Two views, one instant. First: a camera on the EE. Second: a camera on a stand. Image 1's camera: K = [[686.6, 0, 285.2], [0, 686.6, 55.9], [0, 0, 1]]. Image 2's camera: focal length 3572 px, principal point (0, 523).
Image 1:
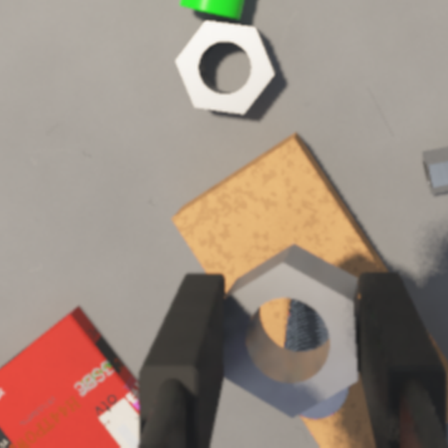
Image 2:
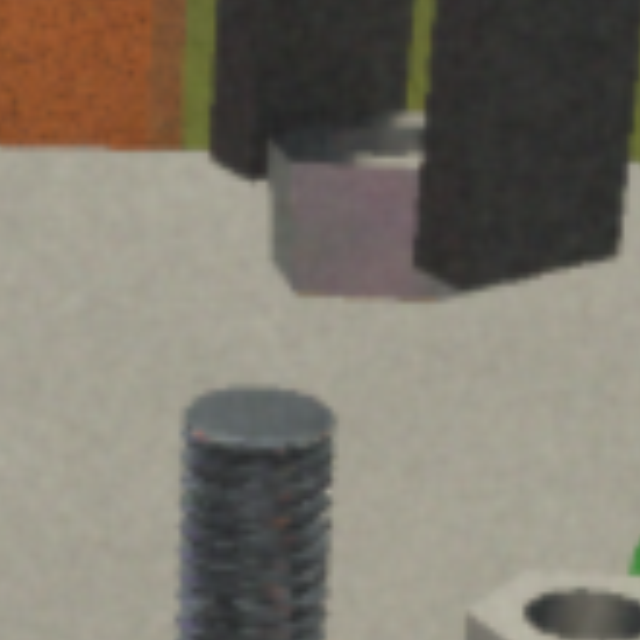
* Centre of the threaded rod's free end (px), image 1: (314, 386)
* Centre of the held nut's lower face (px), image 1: (298, 313)
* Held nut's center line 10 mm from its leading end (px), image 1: (290, 332)
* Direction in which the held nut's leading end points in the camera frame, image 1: [0.17, -0.01, 0.99]
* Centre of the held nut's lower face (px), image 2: (406, 270)
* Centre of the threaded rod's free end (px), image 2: (258, 412)
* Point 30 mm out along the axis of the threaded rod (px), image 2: (269, 123)
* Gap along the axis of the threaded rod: 10 mm
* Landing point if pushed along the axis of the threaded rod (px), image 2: (401, 366)
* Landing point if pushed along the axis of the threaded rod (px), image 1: (299, 295)

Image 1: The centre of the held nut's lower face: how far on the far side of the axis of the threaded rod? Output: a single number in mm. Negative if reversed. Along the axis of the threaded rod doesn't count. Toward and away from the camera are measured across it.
-20

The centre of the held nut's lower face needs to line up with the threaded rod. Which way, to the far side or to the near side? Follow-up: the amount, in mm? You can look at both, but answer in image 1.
Far side, 20 mm

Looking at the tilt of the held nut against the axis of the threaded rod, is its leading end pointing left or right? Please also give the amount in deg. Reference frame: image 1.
Right, 7°

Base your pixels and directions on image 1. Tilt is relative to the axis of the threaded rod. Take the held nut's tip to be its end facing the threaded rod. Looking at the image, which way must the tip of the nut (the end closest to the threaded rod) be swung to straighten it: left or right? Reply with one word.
left

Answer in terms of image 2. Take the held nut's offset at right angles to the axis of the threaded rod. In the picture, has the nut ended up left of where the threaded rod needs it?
No

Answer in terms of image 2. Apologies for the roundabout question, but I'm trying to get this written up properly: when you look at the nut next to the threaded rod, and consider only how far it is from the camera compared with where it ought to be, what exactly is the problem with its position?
It's too far from the camera

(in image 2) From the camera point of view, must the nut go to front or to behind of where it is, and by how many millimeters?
To front, 15 mm
